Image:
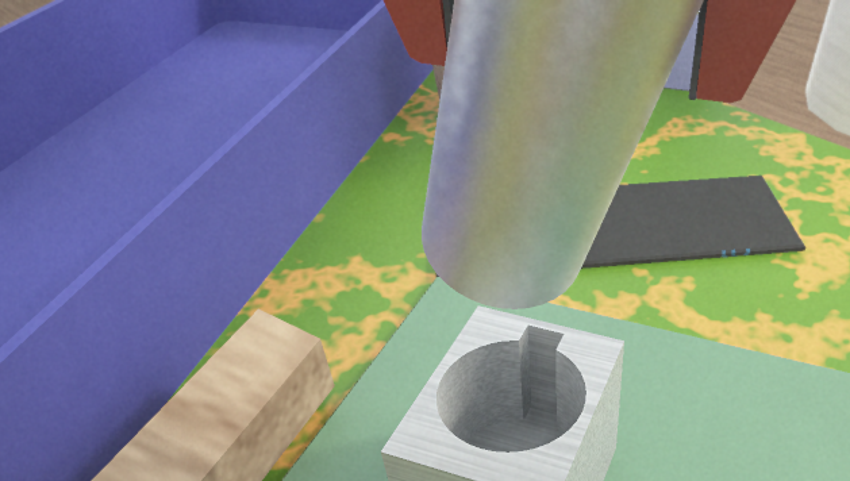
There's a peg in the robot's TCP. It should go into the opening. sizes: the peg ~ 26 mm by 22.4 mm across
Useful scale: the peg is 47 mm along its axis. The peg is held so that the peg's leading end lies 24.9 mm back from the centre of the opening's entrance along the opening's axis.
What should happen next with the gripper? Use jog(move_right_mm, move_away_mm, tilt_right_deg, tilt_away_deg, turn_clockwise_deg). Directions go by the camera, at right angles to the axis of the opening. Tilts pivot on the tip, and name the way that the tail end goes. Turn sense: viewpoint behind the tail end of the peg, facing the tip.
jog(-0.4, -5.5, -13, 17, 31)
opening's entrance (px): (511, 392)
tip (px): (504, 240)
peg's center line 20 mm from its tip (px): (535, 134)
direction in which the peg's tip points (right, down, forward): [-0.25, 0.52, 0.82]
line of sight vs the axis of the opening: 42°
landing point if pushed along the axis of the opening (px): (512, 366)
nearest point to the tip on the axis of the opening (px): (502, 264)
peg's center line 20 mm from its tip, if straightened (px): (494, 103)
